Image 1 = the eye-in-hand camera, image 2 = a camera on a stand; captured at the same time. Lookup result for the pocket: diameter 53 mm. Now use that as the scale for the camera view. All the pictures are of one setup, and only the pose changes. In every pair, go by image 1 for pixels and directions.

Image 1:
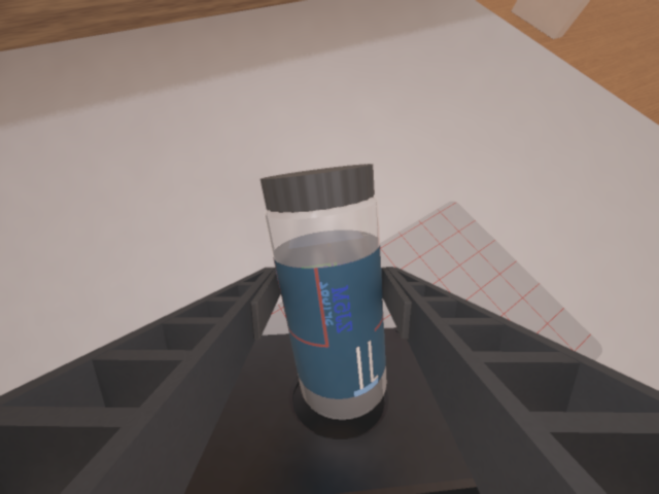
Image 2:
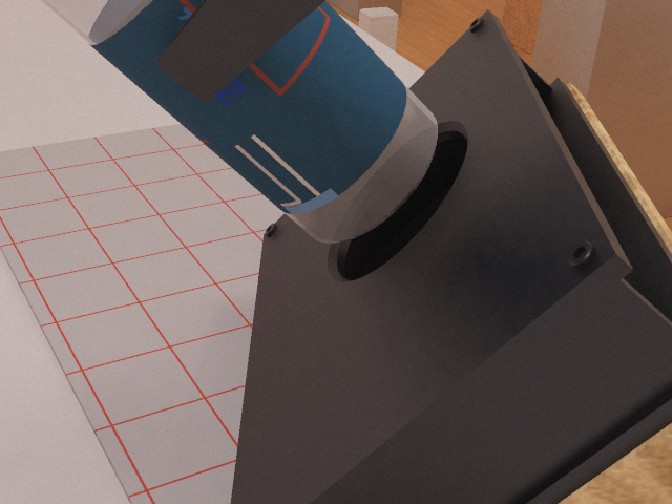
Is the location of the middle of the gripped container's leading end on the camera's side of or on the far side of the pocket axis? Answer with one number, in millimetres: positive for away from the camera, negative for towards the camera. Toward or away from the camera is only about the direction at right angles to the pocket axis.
0
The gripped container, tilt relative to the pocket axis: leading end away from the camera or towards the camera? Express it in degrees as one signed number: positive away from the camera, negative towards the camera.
+7
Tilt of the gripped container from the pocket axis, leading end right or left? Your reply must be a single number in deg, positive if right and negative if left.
+6
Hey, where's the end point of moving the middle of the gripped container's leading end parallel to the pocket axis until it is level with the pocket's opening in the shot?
(343, 391)
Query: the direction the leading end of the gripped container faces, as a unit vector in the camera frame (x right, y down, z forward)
[0.12, 0.93, 0.35]

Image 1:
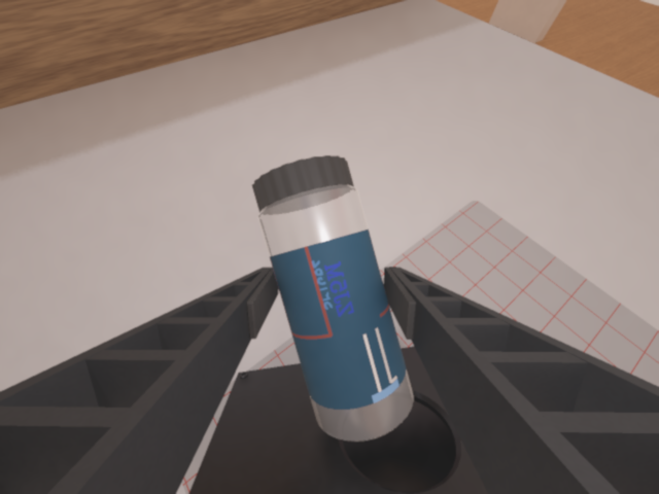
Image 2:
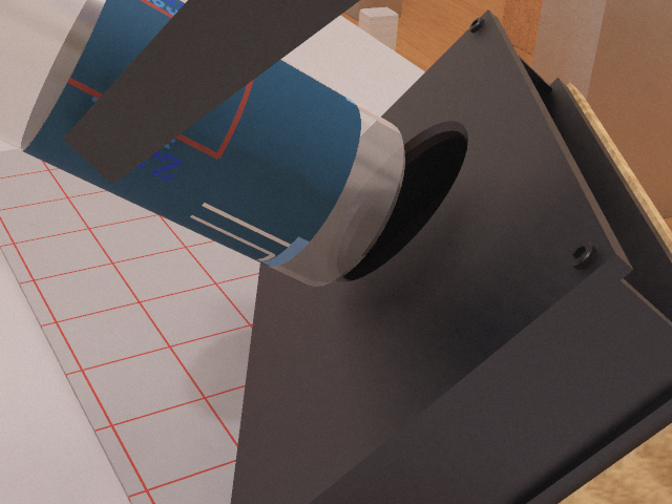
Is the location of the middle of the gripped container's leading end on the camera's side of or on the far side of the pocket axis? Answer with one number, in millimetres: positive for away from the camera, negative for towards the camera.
+1
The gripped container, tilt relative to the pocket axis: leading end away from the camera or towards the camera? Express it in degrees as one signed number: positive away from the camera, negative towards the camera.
-6
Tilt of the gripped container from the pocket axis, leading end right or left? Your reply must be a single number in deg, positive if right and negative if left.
+10
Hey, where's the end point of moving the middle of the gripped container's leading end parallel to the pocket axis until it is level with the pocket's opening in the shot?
(365, 424)
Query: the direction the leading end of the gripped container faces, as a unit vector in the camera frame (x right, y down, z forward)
[0.27, 0.96, 0.04]

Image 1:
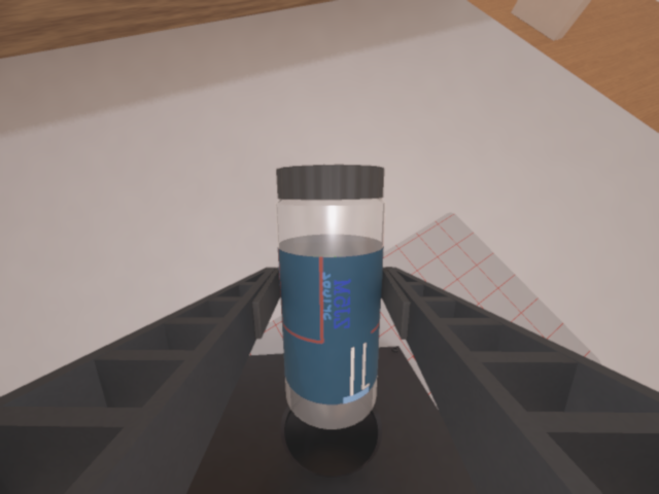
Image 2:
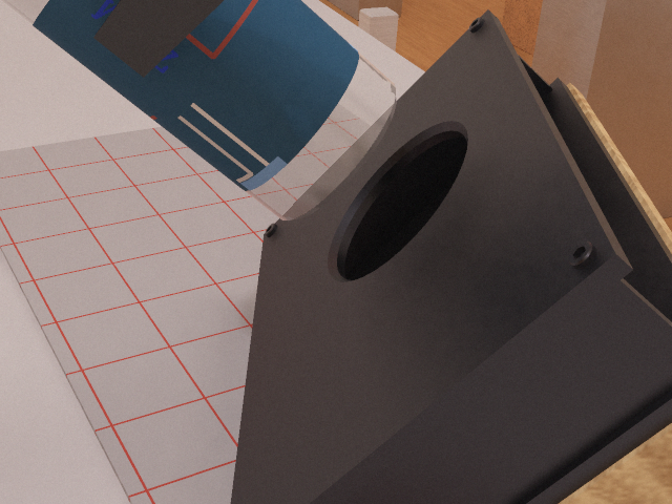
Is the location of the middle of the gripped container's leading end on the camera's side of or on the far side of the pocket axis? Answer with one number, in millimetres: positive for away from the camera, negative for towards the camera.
0
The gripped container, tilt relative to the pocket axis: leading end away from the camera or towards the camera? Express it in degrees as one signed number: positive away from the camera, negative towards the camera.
0
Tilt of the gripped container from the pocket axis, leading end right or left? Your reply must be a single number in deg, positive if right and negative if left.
0
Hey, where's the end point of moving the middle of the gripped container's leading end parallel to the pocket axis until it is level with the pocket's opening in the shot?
(331, 421)
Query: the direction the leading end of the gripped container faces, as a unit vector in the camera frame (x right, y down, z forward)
[0.01, 0.97, 0.25]

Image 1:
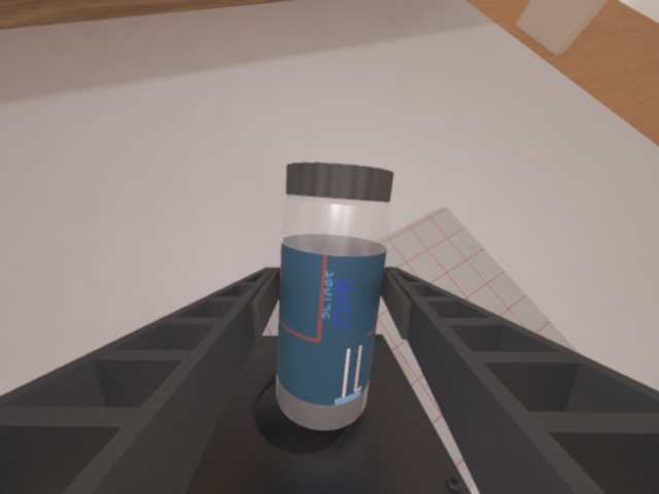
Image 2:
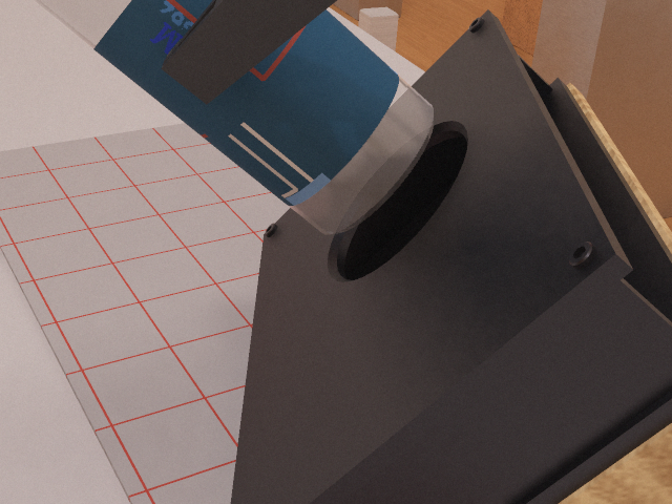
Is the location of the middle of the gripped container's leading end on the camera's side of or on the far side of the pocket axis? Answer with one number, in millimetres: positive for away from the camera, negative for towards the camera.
0
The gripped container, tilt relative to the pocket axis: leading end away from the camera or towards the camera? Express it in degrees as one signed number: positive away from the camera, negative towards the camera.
0
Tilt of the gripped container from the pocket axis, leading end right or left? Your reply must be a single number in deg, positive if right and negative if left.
-2
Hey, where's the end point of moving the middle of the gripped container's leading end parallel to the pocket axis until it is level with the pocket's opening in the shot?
(320, 400)
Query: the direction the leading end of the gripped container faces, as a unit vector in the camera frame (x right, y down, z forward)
[-0.07, 0.97, 0.23]

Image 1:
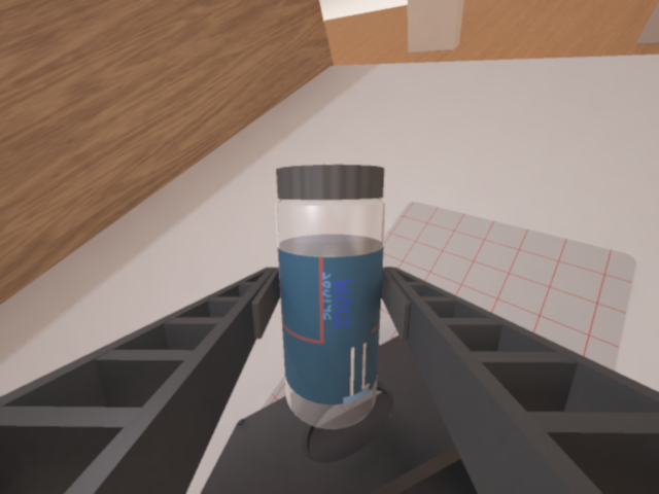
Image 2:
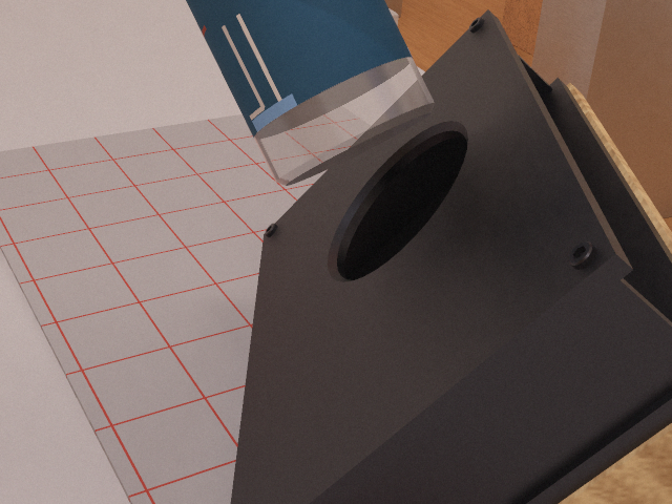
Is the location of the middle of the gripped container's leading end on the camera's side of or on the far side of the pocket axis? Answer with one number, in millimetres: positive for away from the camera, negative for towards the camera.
-4
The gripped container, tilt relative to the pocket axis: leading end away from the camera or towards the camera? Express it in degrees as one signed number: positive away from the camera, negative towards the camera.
+23
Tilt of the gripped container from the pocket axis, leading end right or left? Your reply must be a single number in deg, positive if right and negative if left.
-22
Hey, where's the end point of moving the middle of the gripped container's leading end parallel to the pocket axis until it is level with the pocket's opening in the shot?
(346, 420)
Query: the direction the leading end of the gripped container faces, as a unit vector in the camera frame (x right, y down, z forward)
[0.01, 0.97, 0.25]
